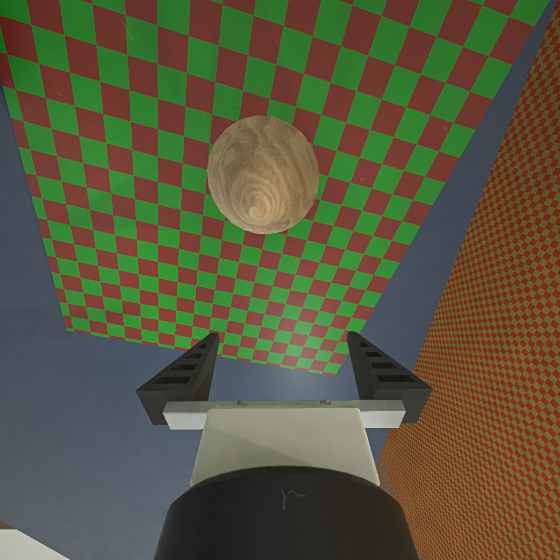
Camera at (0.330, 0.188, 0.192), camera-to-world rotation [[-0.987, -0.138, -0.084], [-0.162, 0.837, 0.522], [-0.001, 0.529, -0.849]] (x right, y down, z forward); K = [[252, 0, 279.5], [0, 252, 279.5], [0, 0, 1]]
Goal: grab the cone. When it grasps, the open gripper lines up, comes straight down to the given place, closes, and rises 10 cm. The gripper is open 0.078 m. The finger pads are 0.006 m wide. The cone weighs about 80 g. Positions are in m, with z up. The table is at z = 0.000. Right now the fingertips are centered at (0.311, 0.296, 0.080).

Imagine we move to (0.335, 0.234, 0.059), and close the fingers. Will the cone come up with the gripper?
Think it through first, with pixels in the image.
Open fingertips: (185, 221) and (328, 219)
Their height above the table: 0.059 m
Way in: clear.
The fingers overlap it by 0.008 m from their tips.
They meet a corner or a slope.
That's too steep for friction to hold.
Answer: No

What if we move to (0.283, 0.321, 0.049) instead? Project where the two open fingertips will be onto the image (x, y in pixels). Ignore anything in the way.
(262, 334) and (362, 333)

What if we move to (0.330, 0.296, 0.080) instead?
(186, 332) and (315, 331)
